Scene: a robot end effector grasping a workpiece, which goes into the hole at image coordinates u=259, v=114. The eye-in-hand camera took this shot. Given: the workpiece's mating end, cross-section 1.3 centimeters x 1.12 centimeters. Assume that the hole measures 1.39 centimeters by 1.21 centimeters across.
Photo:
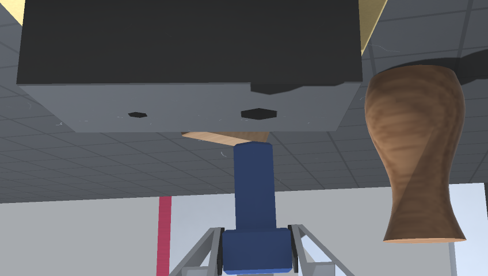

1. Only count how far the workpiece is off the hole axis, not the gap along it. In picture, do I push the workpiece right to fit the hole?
Yes
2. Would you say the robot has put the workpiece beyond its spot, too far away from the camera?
No
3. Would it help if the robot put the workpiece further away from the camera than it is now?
Yes
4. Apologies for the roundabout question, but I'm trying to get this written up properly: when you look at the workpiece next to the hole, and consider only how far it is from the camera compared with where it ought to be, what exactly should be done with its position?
Move it farther from the camera
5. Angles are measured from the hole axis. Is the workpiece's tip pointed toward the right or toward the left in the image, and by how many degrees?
Toward the left, 2°
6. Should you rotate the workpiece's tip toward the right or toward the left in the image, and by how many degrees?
Toward the right, 2°
